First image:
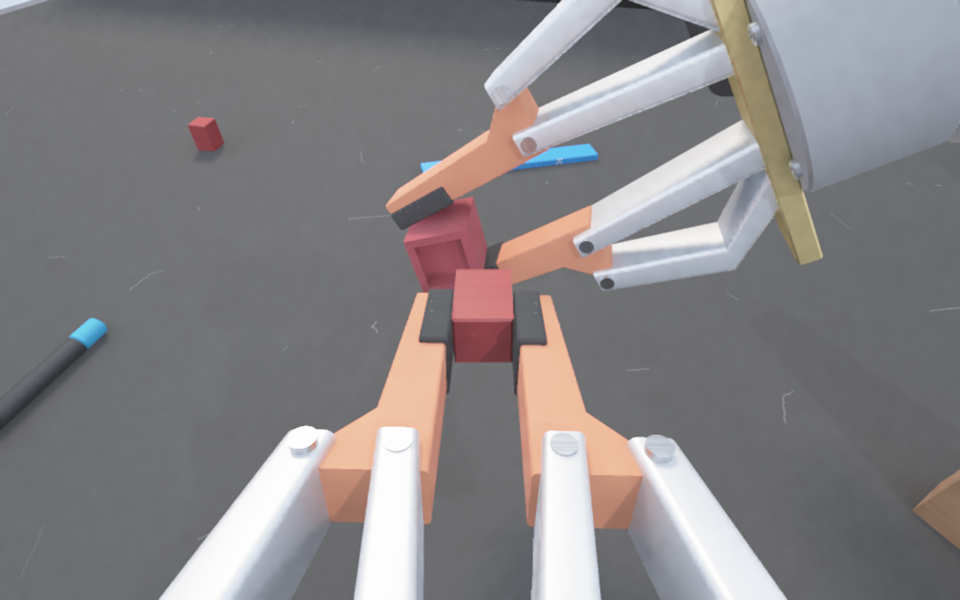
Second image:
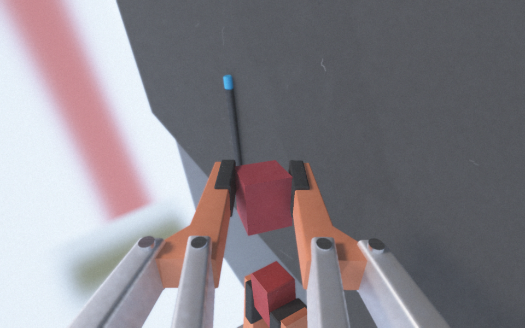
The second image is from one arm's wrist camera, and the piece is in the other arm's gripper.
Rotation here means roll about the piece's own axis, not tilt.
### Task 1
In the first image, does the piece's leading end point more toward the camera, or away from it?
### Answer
Away
